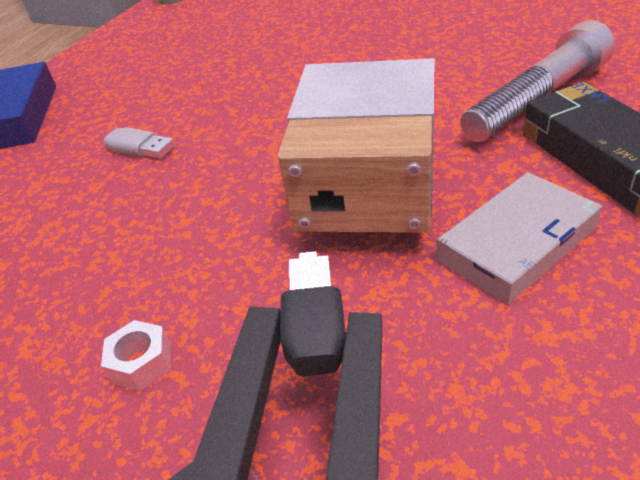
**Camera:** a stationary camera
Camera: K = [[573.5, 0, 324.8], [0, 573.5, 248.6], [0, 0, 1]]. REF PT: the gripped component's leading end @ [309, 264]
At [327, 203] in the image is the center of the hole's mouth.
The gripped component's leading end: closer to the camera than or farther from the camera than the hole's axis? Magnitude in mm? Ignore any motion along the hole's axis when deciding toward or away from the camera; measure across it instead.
closer, 4.4 mm
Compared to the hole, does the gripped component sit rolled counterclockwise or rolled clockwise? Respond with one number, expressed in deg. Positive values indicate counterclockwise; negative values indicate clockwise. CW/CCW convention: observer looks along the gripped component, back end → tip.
-2
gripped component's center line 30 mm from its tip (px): [314, 345]
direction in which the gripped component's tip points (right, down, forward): [-0.06, -0.70, 0.71]
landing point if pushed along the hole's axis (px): [325, 193]
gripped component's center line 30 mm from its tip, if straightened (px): [292, 344]
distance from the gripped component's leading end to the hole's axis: 4.6 mm
